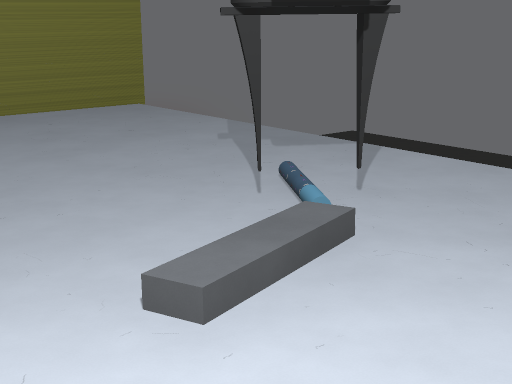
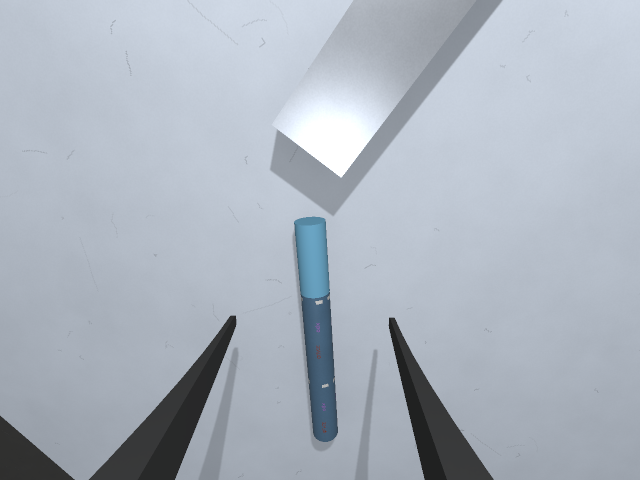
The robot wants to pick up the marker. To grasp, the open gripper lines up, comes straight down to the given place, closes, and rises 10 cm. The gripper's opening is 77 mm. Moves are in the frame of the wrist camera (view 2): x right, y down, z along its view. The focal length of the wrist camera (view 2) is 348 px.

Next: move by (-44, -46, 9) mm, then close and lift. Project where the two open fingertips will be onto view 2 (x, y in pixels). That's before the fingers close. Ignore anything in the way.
(158, 228) and (302, 228)

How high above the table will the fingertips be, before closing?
5 mm

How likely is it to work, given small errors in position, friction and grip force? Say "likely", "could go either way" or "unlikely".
unlikely
